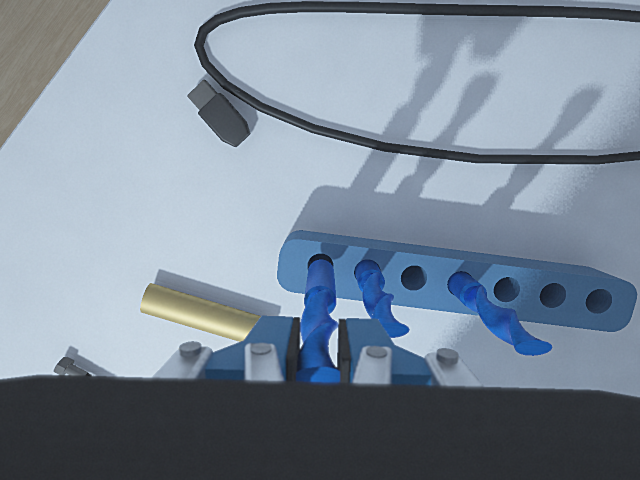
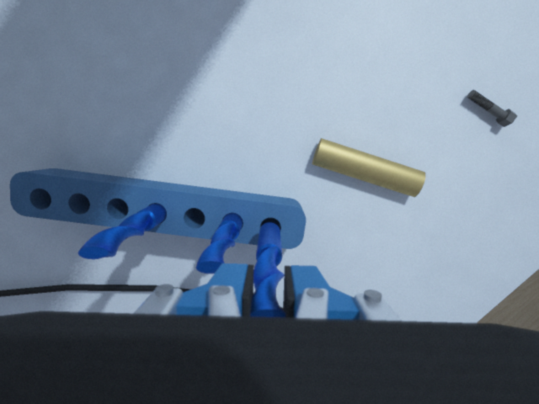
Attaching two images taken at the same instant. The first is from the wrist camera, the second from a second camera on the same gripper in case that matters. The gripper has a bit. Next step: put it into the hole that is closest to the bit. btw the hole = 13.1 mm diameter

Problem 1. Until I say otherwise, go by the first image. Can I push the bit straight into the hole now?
Yes. It's lined up and straight, so slide it straight in.
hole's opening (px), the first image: (320, 266)
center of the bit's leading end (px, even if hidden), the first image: (321, 271)
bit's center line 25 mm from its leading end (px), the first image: (320, 288)
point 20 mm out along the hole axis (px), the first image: (320, 277)
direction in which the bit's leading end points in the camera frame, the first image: [0.01, -0.20, 0.98]
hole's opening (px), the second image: (270, 227)
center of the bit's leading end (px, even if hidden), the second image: (269, 232)
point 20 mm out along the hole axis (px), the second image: (270, 237)
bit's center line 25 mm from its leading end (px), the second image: (269, 245)
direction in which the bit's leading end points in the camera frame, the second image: [0.01, -0.18, 0.98]
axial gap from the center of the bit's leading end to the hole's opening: 9 mm
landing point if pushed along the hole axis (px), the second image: (269, 227)
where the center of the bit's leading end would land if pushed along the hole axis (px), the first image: (321, 266)
